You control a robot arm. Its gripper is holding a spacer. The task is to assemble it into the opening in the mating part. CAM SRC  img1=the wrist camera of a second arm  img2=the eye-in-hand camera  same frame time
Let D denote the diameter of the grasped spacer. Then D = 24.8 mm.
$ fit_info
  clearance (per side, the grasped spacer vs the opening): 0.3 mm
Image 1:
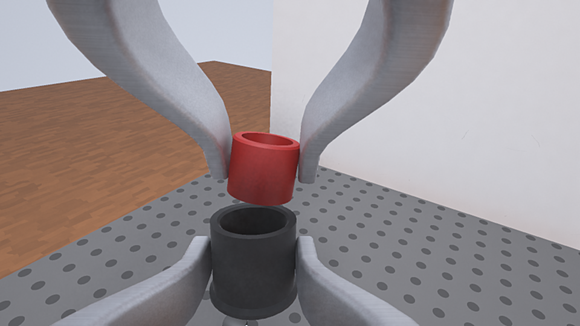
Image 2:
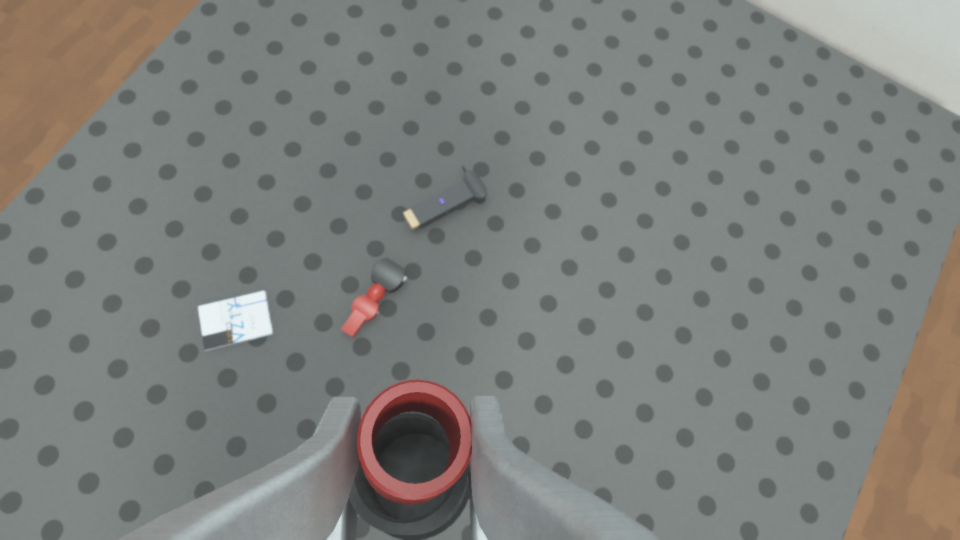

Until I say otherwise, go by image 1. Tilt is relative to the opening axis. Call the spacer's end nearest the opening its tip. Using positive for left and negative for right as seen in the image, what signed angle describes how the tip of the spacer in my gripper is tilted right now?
8°
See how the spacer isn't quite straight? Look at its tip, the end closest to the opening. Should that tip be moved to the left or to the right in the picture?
Right
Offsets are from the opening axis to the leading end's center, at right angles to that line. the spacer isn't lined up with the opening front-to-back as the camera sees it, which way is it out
back, away from the camera
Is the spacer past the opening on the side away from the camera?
Yes
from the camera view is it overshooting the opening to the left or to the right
to the right
